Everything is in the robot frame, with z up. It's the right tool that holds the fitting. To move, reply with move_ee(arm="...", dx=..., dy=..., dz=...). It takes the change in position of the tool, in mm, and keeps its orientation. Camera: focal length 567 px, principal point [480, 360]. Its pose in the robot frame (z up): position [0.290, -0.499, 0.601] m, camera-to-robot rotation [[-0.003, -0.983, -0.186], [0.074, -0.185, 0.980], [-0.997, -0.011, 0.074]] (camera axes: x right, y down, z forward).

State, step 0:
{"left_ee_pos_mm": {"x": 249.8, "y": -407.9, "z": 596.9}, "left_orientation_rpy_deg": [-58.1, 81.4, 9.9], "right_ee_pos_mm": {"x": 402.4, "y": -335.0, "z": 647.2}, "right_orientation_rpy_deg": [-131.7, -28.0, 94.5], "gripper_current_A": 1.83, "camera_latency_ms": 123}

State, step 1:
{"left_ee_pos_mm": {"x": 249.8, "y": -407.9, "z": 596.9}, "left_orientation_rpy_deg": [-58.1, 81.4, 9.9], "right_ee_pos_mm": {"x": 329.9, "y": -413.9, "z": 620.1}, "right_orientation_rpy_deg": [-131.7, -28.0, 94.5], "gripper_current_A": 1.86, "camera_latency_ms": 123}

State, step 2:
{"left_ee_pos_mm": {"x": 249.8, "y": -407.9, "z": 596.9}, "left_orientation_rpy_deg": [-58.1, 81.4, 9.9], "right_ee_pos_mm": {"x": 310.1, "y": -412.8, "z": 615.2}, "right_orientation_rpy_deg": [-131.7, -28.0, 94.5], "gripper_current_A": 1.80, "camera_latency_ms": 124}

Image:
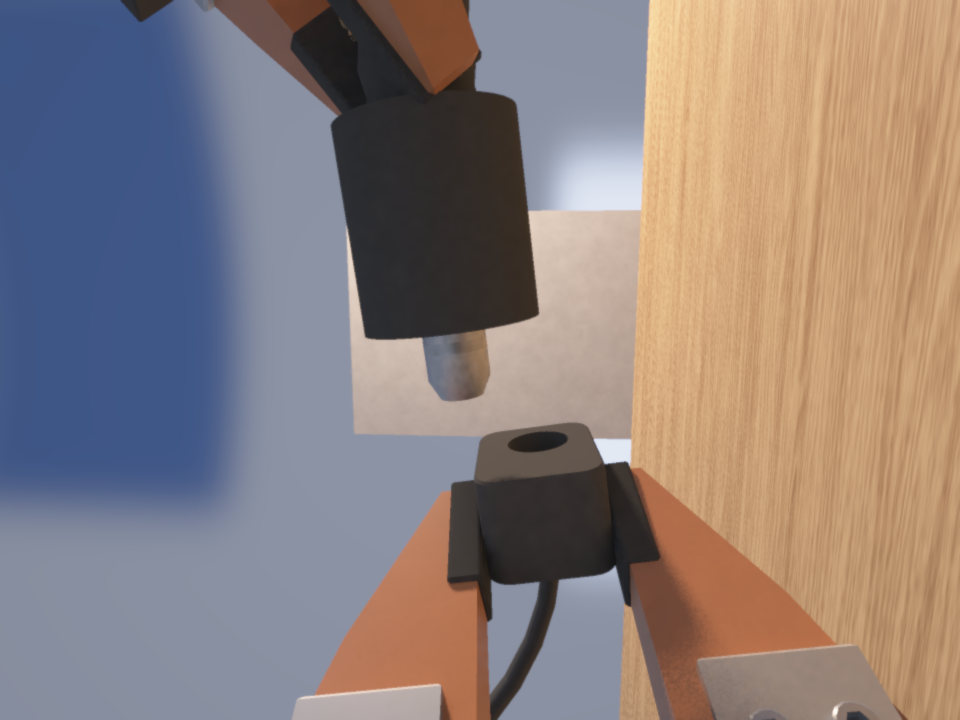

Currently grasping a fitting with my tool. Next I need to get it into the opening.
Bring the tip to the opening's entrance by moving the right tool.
move_ee(arm="right", dx=-9.1, dy=5.4, dz=-12.1)
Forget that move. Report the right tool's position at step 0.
{"x": 402.4, "y": -335.0, "z": 647.2}
